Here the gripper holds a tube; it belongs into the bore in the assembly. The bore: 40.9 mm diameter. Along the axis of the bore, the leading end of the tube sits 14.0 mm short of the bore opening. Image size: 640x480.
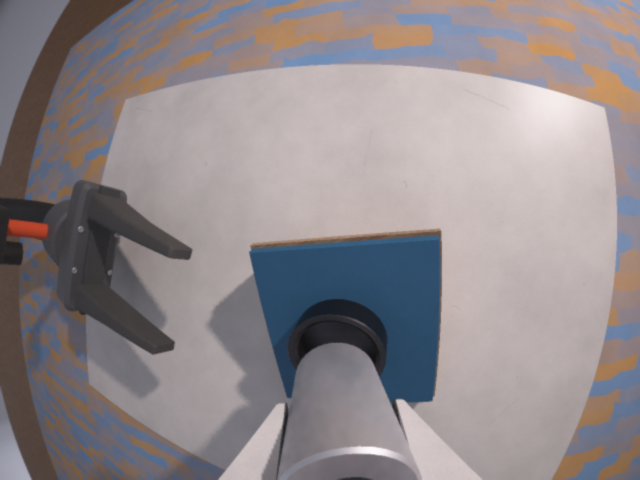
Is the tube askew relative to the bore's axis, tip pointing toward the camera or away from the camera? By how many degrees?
away, 19°
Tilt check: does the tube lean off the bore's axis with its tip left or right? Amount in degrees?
left, 9°
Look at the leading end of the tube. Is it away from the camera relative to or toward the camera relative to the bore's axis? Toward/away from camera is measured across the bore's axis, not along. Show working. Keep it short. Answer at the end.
Tip at (335, 379), bore at (335, 357)
Gap along the axis ≈ 14.0 mm
Pushed straight in, it lands at (341, 361)
Its miss has a component of 1.8 px away from the camera
Scale that way ≈ 1.48 px/mm
Offset = 1.8 / 1.48 = 1.2 mm
Answer: away
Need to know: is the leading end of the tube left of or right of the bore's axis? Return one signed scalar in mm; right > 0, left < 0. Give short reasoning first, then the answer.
Tip at (335, 379), bore at (335, 357)
Gap along the axis ≈ 14.0 mm
Pushed straight in, it lands at (341, 361)
Its miss has a component of 6.3 px right
Scale that way ≈ 1.99 px/mm
Offset = 6.3 / 1.99 = 3.2 mm
Answer: 3.2
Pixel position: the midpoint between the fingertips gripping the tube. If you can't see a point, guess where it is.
(340, 406)
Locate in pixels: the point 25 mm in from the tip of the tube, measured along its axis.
(339, 407)
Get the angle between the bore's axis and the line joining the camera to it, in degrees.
41°
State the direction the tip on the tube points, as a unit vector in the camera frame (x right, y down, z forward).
[0.00, -0.02, 1.00]
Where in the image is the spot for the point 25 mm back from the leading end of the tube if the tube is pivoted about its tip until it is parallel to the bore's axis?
(324, 419)
